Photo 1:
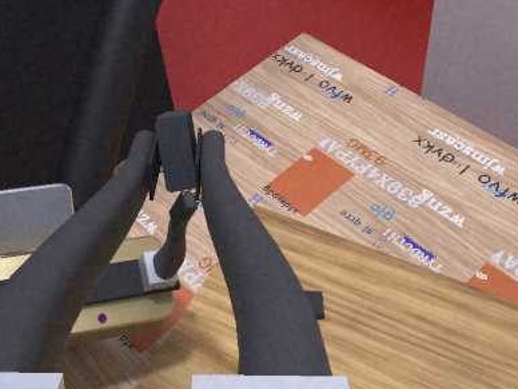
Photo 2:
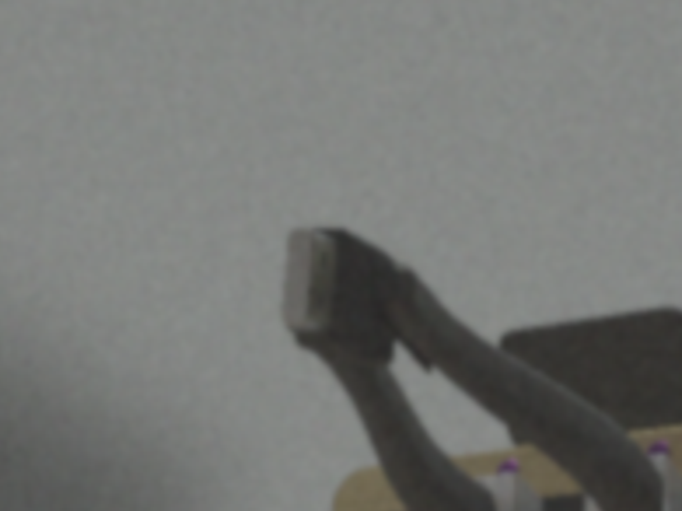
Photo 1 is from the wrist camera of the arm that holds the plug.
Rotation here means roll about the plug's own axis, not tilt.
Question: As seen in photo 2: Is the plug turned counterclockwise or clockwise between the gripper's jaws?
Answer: clockwise
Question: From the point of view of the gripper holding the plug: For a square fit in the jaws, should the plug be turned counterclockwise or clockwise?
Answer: clockwise
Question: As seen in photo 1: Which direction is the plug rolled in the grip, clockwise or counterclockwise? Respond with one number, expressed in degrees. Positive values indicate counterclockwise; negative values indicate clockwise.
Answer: 9
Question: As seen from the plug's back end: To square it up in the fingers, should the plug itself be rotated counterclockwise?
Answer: no
